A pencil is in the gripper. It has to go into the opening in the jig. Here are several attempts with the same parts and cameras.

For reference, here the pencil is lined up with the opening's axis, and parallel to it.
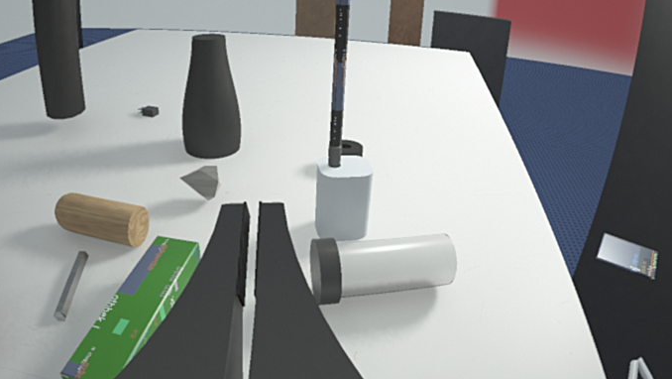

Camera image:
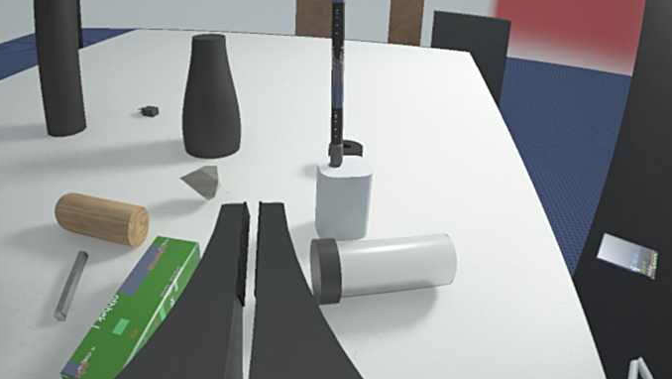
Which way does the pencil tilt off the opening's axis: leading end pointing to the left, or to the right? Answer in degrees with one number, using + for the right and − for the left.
2

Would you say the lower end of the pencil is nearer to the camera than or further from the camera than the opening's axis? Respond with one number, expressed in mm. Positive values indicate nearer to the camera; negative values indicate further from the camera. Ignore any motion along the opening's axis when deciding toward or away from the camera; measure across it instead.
-0.2

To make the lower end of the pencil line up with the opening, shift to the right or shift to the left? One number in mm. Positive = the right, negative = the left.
-1.3

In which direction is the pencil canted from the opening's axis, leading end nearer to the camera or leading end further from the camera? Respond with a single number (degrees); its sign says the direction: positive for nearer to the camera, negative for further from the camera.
5

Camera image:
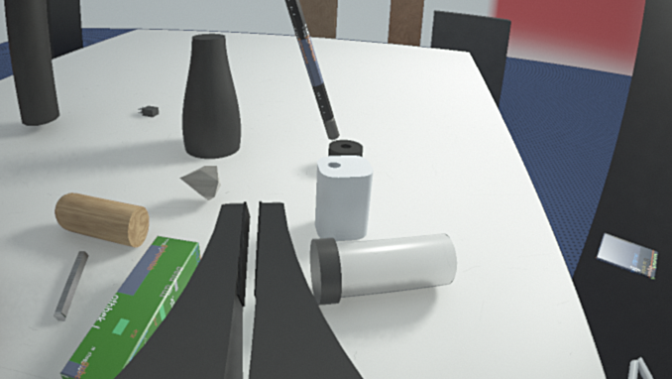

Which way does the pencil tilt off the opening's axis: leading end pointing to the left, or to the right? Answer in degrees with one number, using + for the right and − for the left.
18

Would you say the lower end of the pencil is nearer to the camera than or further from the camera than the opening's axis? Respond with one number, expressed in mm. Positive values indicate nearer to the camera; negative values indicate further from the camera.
-6.1

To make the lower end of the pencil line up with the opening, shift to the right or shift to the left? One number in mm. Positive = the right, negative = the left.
0.8

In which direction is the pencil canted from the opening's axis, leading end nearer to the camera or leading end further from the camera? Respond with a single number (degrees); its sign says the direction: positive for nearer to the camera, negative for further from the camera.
-3

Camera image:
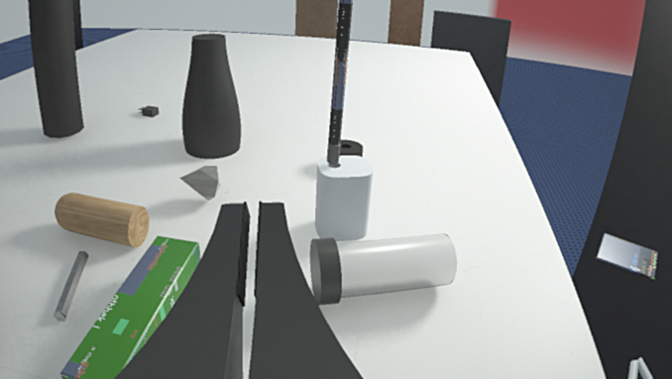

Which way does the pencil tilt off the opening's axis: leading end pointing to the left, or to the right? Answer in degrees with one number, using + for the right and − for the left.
-1

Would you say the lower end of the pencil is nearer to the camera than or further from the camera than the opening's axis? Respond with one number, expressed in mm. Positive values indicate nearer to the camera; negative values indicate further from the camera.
0.7

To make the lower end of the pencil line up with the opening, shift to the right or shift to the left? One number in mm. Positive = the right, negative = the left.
1.1

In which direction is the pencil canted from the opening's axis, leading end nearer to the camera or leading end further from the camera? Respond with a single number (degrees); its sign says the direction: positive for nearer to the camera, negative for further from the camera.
-4

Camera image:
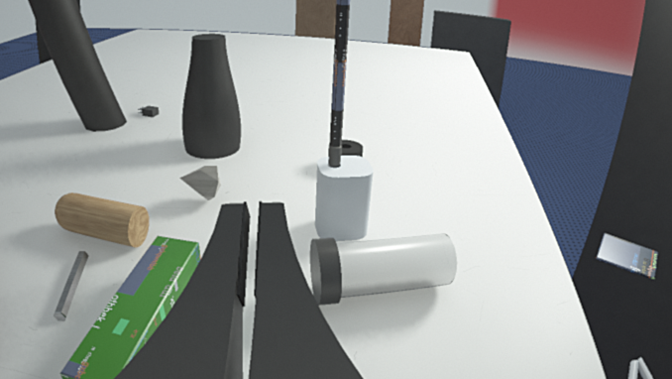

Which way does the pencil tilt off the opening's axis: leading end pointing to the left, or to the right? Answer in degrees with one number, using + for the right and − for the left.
0

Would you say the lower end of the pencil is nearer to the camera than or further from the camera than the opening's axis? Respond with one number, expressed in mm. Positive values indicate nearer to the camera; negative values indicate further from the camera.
0.1

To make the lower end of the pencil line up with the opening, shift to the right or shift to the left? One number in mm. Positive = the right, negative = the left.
0.0

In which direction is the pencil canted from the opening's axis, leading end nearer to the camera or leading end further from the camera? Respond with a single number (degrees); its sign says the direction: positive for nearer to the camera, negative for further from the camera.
0

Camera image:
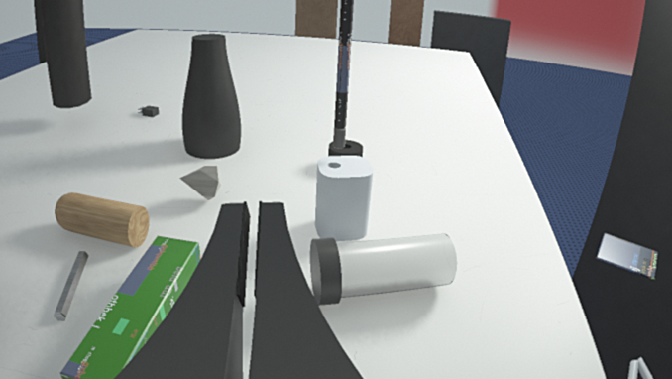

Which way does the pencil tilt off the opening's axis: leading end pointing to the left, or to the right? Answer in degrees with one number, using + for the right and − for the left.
0

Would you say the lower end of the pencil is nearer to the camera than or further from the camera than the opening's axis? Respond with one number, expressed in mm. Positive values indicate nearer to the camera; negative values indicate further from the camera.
-9.3

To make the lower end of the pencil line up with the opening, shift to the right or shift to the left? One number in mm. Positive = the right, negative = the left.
-2.1

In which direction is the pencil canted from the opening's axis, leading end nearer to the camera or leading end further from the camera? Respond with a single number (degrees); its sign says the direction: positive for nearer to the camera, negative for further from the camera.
0
